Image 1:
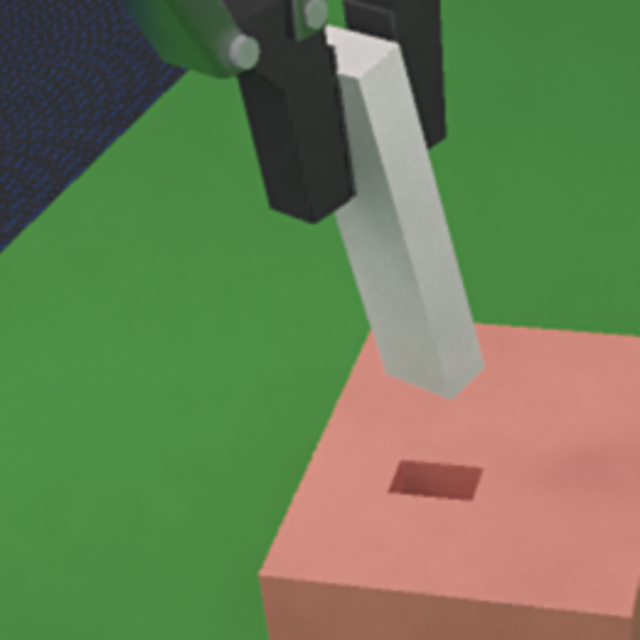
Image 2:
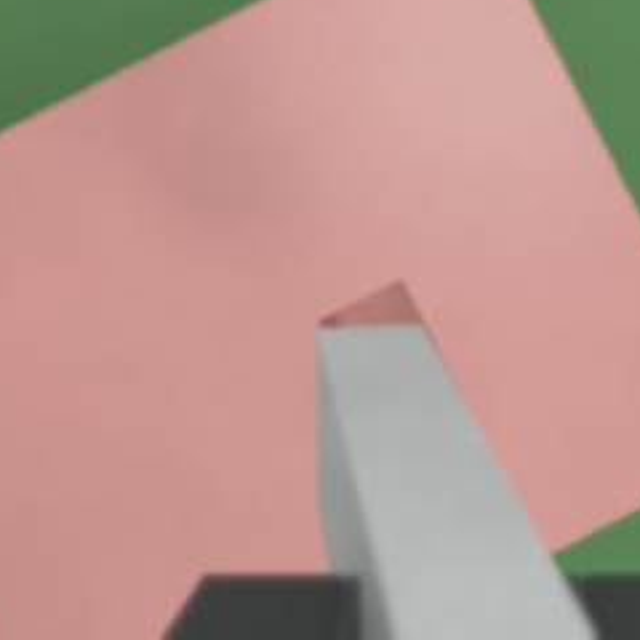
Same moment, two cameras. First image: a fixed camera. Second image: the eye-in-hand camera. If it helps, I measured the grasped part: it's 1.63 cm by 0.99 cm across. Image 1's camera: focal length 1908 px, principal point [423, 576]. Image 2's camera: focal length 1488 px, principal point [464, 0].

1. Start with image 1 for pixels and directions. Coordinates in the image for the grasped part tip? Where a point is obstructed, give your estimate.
[435, 371]
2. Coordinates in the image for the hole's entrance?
[436, 480]
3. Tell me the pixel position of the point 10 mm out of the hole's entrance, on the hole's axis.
[432, 439]
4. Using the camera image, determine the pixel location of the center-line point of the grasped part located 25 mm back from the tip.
[404, 266]
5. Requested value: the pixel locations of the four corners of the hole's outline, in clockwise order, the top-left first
[400, 459], [484, 467], [472, 501], [387, 492]
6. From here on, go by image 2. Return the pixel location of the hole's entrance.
[394, 367]
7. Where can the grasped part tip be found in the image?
[368, 411]
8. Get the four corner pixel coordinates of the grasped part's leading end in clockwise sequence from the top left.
[316, 328], [421, 324], [420, 494], [315, 500]
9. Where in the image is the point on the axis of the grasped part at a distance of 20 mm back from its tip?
[392, 484]
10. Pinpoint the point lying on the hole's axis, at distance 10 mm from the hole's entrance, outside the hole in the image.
[387, 387]
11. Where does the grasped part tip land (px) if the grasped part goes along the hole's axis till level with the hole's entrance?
[387, 355]
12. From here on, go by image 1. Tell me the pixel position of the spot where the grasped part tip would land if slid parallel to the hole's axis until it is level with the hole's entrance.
[443, 480]
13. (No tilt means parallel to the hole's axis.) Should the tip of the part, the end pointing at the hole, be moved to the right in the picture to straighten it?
No
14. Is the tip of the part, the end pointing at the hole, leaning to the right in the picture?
Yes
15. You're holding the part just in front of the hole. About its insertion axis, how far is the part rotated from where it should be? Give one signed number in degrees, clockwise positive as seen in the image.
+27°
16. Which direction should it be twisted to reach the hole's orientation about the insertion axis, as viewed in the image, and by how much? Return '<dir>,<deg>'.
counterclockwise,27
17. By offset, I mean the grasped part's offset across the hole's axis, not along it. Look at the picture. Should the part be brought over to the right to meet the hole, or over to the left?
left
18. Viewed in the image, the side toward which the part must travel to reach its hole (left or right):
Left
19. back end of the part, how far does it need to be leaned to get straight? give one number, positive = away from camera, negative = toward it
+5°
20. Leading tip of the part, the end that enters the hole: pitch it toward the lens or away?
Toward the lens
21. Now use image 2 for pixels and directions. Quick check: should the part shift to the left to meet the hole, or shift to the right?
It should shift to the right.
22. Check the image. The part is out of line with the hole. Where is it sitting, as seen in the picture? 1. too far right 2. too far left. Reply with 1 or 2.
2
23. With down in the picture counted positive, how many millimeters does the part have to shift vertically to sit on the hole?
1 mm
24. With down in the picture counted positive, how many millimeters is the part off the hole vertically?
-1 mm
